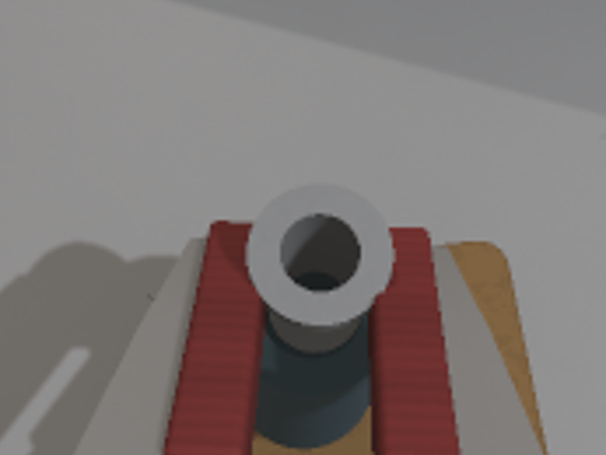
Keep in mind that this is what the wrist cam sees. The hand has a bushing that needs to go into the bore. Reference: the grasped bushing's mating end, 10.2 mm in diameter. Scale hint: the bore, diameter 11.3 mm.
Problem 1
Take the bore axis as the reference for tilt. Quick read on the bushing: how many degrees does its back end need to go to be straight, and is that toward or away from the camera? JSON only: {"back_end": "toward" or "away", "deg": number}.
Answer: {"back_end": "away", "deg": 2}

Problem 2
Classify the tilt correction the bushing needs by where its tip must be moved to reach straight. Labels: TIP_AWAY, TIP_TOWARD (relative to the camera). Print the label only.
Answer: TIP_TOWARD

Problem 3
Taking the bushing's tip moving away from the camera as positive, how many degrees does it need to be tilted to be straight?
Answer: -2°
